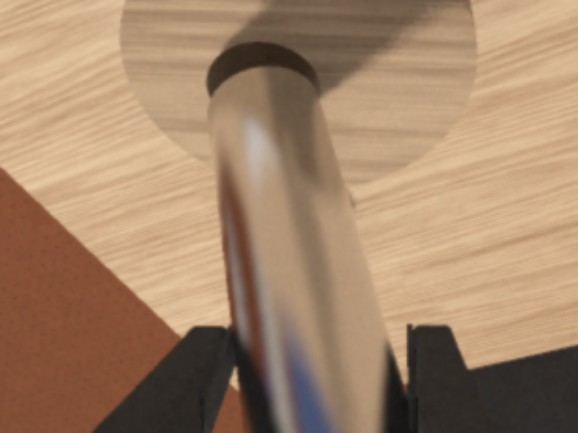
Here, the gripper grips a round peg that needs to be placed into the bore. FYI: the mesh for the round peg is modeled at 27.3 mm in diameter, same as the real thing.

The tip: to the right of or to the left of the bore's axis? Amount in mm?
1.3 mm right
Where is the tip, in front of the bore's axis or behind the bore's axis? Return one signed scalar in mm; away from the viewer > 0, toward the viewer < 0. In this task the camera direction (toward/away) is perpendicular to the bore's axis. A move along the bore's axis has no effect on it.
-1.5
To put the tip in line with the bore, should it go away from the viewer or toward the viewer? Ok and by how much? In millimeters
1.5 mm away
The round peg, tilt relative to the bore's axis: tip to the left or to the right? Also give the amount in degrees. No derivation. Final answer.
14° left
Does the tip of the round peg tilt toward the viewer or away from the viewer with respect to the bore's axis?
away
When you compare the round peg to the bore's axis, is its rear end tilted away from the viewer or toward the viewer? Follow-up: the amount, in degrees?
3° toward
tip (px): (264, 112)
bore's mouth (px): (263, 88)
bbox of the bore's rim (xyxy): [206, 41, 320, 130]
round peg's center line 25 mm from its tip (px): (279, 185)
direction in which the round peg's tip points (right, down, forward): [-0.22, -0.62, 0.75]
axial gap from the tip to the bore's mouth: 10.6 mm
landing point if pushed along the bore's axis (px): (269, 84)
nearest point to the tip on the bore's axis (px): (258, 115)
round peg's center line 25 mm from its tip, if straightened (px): (250, 187)
